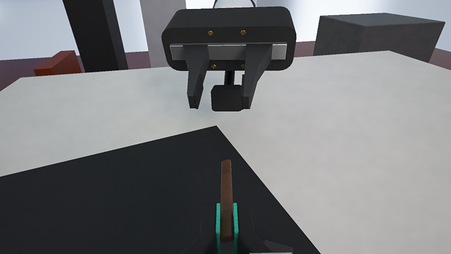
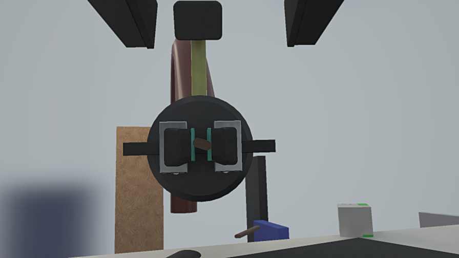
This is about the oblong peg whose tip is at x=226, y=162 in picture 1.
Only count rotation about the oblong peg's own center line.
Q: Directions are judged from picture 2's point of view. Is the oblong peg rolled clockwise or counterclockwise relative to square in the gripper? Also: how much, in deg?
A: 19 degrees clockwise
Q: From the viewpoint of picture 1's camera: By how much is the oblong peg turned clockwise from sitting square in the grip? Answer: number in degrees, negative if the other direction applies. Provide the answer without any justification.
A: -19
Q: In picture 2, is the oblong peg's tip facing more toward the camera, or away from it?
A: Toward
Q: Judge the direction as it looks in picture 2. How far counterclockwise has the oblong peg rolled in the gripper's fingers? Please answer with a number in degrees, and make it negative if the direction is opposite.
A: -19
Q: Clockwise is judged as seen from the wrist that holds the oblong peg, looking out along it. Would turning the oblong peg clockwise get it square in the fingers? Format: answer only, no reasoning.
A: Yes
